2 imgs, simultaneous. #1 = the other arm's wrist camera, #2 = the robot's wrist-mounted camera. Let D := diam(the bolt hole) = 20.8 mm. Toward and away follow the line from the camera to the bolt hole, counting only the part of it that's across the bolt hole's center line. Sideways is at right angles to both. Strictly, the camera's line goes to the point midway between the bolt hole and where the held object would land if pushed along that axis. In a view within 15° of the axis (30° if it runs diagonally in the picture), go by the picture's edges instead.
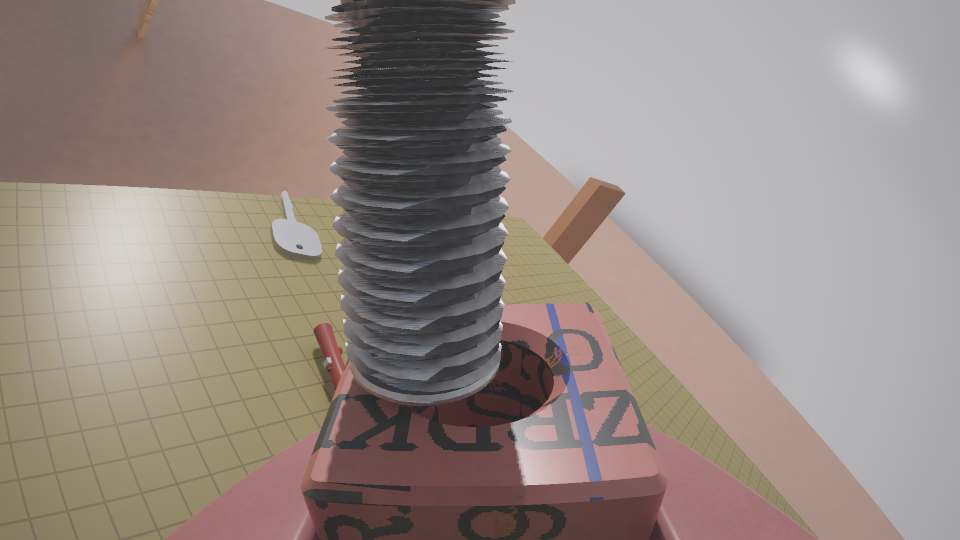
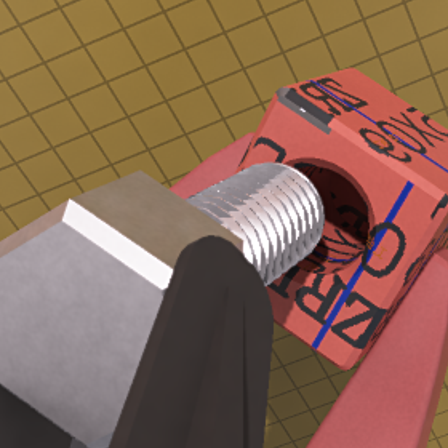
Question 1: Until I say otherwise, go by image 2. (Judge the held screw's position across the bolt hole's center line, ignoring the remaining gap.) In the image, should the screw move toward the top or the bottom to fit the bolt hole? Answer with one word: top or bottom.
bottom

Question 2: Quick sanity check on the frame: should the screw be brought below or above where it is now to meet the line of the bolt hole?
Below

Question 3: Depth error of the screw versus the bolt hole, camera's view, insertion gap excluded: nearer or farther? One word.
farther

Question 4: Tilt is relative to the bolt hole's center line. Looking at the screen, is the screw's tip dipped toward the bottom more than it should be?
No

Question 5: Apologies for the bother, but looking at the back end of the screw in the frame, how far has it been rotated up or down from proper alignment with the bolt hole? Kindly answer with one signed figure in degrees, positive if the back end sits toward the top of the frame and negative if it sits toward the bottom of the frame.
-1.8°

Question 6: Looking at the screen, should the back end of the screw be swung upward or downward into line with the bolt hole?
upward
